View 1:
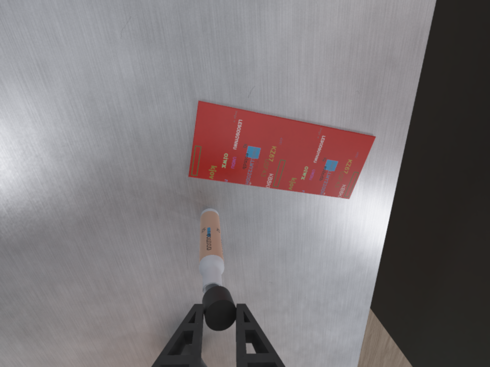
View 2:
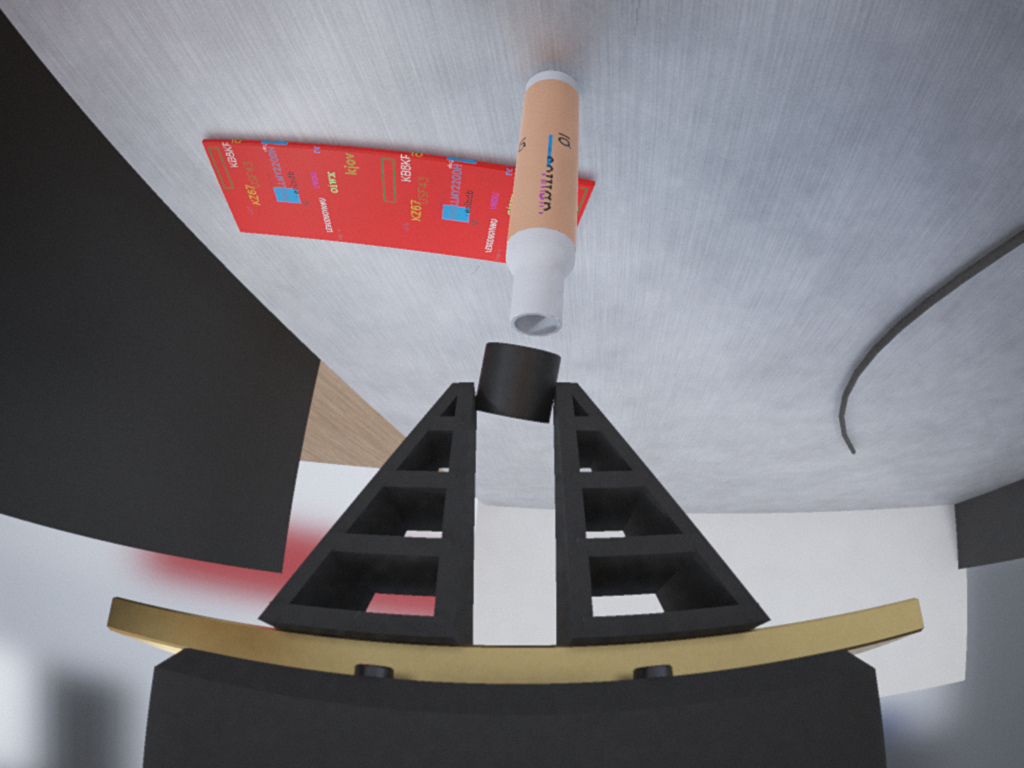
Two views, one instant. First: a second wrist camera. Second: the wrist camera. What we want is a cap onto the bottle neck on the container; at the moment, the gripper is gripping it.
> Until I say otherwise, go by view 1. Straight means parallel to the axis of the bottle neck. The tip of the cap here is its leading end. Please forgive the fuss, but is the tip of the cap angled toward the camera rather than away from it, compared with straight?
No

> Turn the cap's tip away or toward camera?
toward

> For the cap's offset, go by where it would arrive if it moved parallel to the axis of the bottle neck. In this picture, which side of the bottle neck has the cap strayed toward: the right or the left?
It has strayed toward the right.

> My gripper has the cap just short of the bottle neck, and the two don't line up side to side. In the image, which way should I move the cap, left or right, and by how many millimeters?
Left, 1.8 mm

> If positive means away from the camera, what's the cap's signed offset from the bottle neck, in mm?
+0.7 mm

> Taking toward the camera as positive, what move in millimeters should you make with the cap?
0.7 mm

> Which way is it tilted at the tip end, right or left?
left
